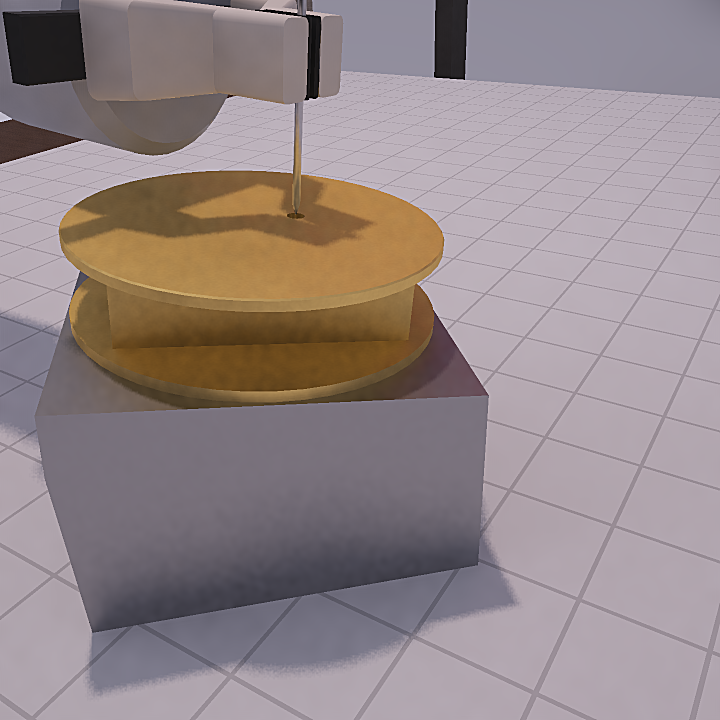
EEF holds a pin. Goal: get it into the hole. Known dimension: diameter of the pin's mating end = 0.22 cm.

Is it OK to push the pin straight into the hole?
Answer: Yes. It's lined up and straight, so guide it straight in.
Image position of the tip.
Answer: (295, 214)
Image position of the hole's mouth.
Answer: (295, 215)
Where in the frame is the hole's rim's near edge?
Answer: (295, 218)
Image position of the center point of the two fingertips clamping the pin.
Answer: (313, 59)
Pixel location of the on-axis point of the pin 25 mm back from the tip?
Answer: (298, 122)
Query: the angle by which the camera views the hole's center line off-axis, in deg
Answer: 72
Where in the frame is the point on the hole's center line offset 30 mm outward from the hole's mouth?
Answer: (299, 103)
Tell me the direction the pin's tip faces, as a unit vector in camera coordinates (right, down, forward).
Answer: [-0.07, 0.87, 0.49]
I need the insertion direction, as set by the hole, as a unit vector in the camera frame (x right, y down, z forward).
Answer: [-0.07, 0.87, 0.48]
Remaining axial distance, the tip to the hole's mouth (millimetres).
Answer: 0.2 mm
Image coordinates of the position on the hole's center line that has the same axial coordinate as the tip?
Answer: (295, 215)
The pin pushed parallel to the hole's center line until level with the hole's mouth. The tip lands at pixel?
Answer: (295, 215)
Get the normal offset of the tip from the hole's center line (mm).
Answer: 0.7
